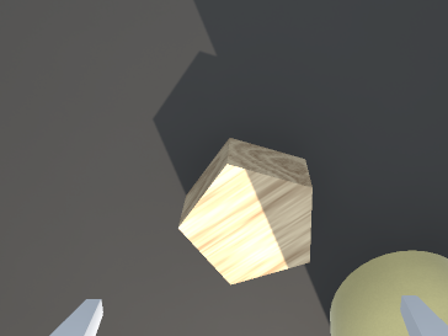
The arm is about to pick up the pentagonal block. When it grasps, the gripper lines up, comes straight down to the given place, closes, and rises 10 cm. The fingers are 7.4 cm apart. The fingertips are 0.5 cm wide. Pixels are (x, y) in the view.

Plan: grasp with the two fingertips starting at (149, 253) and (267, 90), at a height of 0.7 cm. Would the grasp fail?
No.
